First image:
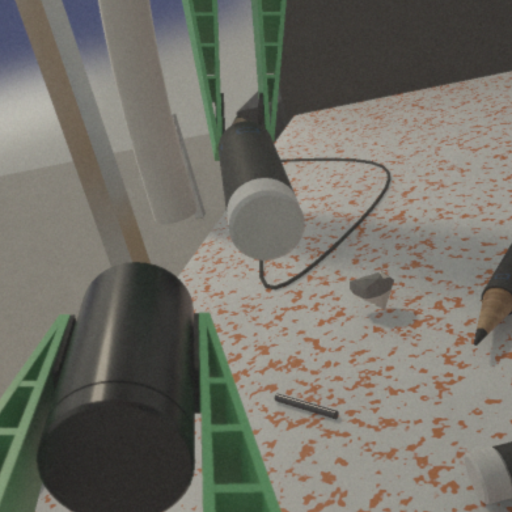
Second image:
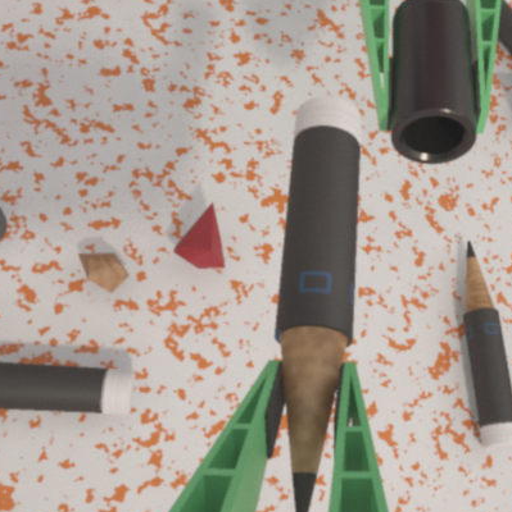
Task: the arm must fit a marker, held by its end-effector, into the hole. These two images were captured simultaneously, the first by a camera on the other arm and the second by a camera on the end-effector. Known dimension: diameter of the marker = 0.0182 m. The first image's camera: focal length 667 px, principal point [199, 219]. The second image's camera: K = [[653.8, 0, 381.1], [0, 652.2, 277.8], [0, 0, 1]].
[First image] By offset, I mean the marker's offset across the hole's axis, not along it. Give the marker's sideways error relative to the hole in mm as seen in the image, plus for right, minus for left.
+31.2 mm

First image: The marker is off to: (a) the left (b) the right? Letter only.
b

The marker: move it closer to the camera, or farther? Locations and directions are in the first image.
Farther

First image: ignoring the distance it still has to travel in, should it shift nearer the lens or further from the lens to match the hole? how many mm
further from the lens, 17.0 mm
